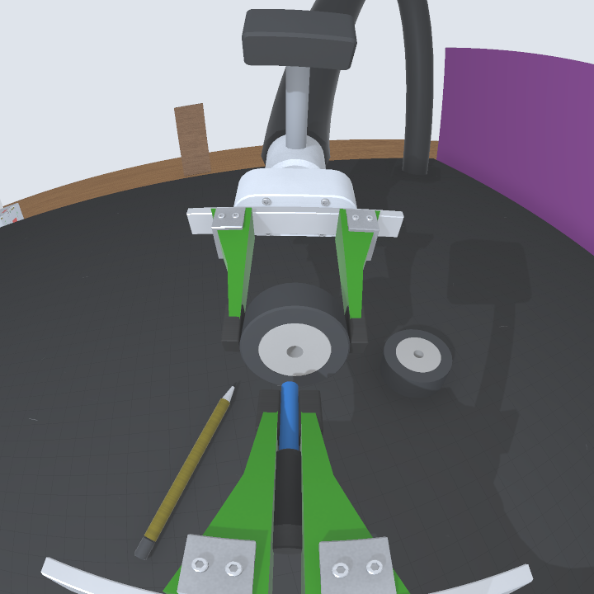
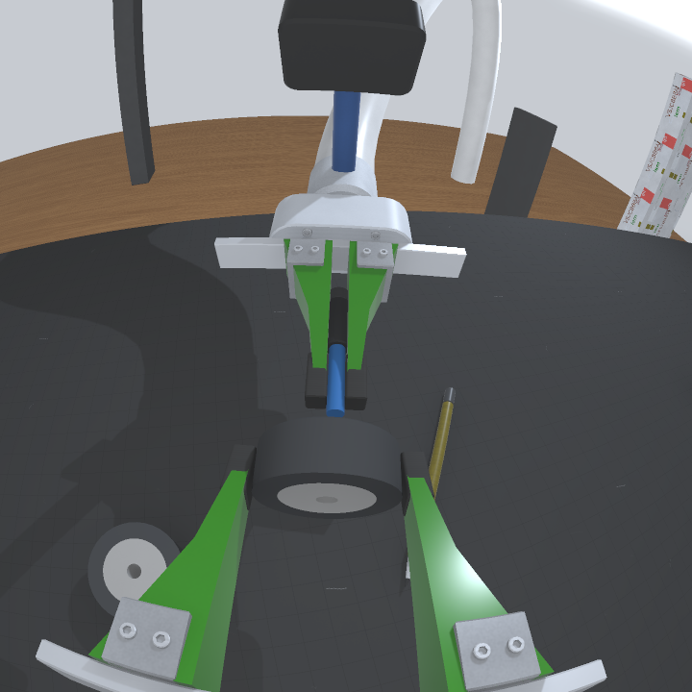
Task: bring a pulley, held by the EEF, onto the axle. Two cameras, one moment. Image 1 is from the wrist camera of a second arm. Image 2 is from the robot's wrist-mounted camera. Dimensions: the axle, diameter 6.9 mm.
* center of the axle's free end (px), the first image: (289, 386)
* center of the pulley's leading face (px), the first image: (294, 351)
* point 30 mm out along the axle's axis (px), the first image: (290, 338)
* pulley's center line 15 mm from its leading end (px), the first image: (294, 329)
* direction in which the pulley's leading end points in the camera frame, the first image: [-0.01, 0.56, -0.83]
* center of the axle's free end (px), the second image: (335, 413)
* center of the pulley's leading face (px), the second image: (328, 450)
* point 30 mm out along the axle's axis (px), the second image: (333, 489)
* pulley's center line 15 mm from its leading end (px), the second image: (327, 491)
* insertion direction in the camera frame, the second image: [0.02, -0.76, 0.65]
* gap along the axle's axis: 17.0 mm
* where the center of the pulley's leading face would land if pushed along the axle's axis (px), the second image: (330, 408)
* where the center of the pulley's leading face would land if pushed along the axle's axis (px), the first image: (294, 381)
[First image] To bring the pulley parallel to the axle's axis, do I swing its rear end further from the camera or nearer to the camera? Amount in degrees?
0°
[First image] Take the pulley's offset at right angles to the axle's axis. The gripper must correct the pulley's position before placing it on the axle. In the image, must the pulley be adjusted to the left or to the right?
To the left
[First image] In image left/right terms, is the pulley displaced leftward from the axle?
No
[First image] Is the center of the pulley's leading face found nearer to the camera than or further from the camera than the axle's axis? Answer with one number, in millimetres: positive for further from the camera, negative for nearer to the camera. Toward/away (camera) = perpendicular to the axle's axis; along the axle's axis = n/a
-3.7
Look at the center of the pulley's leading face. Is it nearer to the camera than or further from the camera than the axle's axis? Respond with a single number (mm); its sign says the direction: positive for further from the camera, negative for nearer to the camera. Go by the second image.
-3.7
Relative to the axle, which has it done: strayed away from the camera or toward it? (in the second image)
toward
